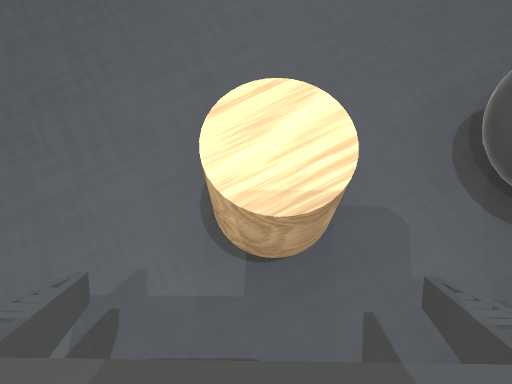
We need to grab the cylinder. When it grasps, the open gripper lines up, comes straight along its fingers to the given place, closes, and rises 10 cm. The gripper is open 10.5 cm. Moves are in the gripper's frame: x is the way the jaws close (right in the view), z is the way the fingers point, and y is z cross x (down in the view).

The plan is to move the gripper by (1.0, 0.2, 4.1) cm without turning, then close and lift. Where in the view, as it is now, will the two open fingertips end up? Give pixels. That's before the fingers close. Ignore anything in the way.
(154, 251) and (407, 254)

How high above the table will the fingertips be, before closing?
2.1 cm

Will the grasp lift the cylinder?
No.

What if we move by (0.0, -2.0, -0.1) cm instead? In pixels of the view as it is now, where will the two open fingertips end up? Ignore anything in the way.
(84, 227) and (429, 231)

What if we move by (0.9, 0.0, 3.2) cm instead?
(145, 253) and (414, 257)

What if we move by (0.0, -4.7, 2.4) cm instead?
(107, 134) and (408, 138)

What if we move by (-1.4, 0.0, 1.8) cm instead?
(71, 265) and (364, 269)

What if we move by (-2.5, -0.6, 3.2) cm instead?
(56, 238) and (326, 241)
